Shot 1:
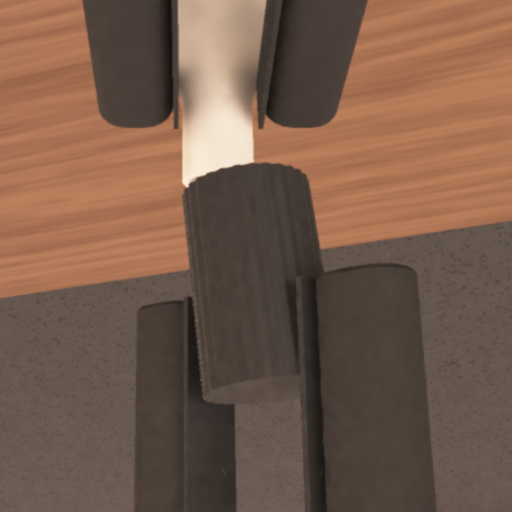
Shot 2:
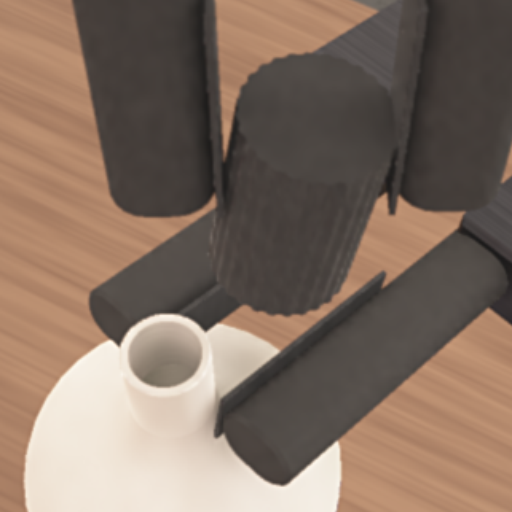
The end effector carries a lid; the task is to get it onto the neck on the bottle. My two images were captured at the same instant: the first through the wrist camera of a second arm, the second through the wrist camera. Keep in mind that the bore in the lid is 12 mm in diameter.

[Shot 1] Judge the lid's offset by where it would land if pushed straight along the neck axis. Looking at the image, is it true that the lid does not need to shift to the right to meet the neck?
Yes
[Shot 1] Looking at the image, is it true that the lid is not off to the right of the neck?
No
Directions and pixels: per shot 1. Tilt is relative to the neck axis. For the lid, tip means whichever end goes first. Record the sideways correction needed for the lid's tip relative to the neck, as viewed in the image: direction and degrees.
Right, 6°
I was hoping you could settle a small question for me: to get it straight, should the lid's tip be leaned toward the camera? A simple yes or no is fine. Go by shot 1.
Yes
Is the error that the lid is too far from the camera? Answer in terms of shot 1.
No
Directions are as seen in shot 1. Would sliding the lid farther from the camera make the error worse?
No
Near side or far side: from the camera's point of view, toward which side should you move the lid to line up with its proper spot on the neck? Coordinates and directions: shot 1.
Far side
